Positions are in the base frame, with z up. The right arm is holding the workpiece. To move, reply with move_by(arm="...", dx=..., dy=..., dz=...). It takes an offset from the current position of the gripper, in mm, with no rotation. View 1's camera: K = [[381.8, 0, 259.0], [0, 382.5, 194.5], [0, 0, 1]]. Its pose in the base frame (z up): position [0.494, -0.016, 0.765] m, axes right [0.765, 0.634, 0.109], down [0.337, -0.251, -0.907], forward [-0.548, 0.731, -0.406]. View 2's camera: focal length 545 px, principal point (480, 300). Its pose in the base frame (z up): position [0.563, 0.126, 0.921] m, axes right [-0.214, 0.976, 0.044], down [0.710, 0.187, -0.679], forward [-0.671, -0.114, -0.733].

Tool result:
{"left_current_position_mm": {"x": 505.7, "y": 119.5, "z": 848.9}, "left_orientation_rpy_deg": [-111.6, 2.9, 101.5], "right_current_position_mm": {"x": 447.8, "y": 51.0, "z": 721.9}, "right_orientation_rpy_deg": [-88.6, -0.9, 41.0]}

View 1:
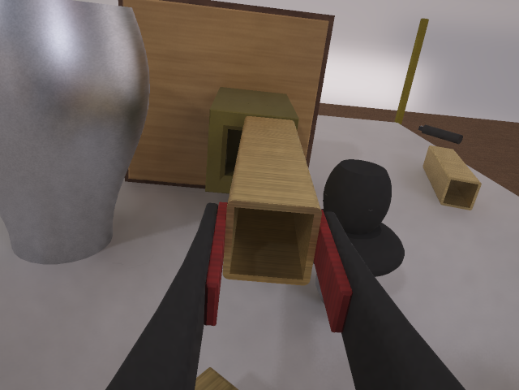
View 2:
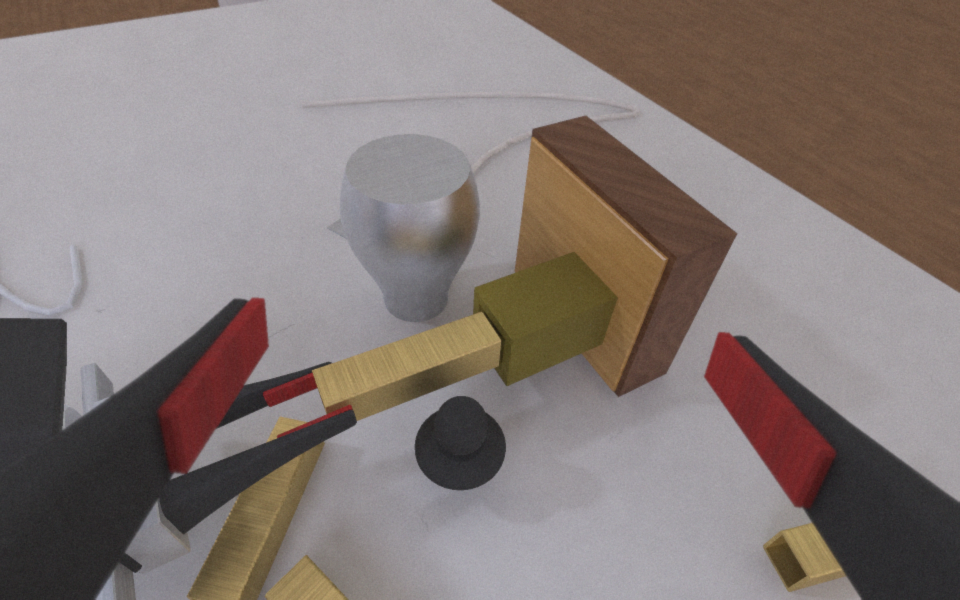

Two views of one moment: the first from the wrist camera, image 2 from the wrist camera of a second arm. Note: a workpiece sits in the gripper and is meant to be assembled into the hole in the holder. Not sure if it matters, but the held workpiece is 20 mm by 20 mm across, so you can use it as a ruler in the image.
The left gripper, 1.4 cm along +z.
move_by(arm="left", dx=0.0, dy=0.0, dz=14.0)
